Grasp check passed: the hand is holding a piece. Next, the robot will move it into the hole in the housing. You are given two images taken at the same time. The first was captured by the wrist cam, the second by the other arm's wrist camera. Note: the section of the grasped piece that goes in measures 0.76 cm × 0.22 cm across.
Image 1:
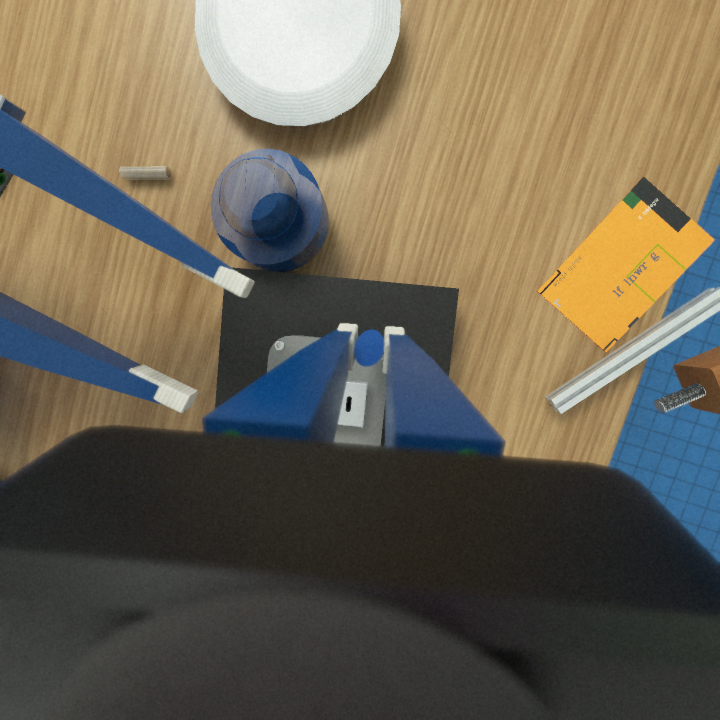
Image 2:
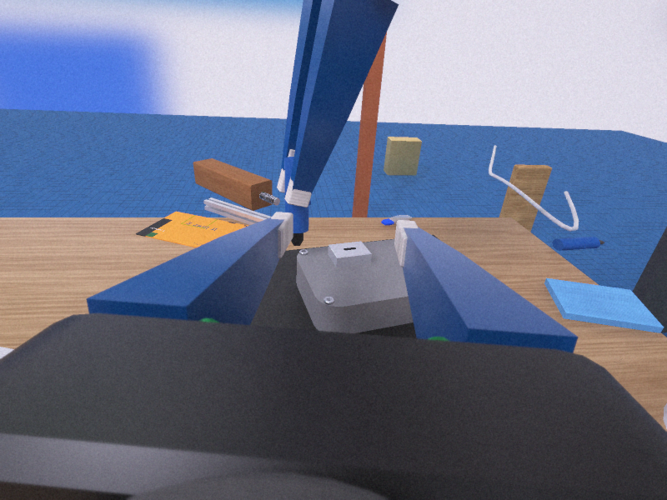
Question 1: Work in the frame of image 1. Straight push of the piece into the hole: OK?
Not yet. Twist the piece 14.6° counterclockwise, as seen from its tail end. Shift the piece 10.8 mm left and 29.2 mm toward the bottom of the picture. Then slide it straight in.

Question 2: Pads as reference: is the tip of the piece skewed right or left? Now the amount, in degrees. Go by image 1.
0.6° left

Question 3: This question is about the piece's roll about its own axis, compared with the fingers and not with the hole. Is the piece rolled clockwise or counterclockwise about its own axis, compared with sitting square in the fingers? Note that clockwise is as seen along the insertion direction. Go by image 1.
Clockwise

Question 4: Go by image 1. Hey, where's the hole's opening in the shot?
(348, 404)

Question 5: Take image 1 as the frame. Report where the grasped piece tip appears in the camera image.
(370, 344)

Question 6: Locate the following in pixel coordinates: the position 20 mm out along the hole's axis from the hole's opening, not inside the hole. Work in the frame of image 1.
(344, 412)

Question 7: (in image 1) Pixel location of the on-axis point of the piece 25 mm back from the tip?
(370, 345)

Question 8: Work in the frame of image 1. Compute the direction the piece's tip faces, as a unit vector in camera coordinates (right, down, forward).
[0.04, -0.07, 1.00]

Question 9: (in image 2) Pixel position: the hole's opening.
(349, 248)

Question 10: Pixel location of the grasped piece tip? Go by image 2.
(296, 245)

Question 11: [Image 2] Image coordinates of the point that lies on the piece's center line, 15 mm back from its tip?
(296, 221)

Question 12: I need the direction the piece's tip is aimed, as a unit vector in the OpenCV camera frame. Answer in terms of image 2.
[-0.05, 0.88, 0.47]

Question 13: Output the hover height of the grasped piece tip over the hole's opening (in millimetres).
1.8

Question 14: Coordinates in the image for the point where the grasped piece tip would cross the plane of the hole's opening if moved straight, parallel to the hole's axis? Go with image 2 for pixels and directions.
(296, 247)

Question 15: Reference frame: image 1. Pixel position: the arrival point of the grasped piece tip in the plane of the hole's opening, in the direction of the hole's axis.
(371, 344)

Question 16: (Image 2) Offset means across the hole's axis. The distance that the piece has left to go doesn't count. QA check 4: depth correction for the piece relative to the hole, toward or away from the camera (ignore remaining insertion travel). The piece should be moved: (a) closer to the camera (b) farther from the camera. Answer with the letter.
b

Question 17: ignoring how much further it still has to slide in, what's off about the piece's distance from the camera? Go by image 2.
it's too close
